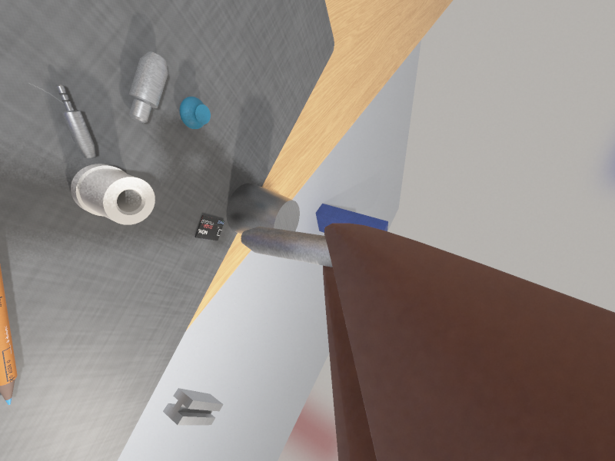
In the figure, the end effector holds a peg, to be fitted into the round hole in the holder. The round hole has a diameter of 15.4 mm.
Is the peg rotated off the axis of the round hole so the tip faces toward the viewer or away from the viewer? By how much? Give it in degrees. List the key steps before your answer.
Tip at (244, 237)
30 mm back along its center line: (295, 245)
If it were straight, that would be at (290, 255)
The difference has a component of 1.8 px away from the viewer
At about 0.92 px/mm, that's 1.8 / 0.92 = 2.0 mm
Its rear end leans asin(2.0 / 30) = 4° that way, so its tip points toward the viewer
Answer: toward, 4°
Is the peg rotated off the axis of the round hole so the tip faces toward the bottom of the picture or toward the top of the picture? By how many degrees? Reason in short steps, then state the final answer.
Tip at (244, 237)
30 mm back along its center line: (295, 245)
If it were straight, that would be at (290, 255)
The difference has a component of 10.9 px toward the top of the picture
At about 2.03 px/mm, that's 10.9 / 2.03 = 5.4 mm
Its rear end leans asin(5.4 / 30) = 10° that way, so its tip points toward the bottom of the picture
Answer: down, 10°
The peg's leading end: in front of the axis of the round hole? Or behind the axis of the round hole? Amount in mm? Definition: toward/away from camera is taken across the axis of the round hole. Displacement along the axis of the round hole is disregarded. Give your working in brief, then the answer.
Tip at (244, 237), round hole at (131, 201)
Gap along the axis ≈ 89.9 mm
Pushed straight in, it lands at (145, 198)
Its miss has a component of 11.9 px away from the viewer
Scale that way ≈ 1.49 px/mm
Offset = 11.9 / 1.49 = 8.0 mm
Answer: behind, 8.0 mm
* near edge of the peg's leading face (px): (241, 235)
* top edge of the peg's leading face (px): (246, 230)
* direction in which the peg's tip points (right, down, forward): [-0.93, -0.13, 0.34]
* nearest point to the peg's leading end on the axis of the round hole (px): (231, 243)
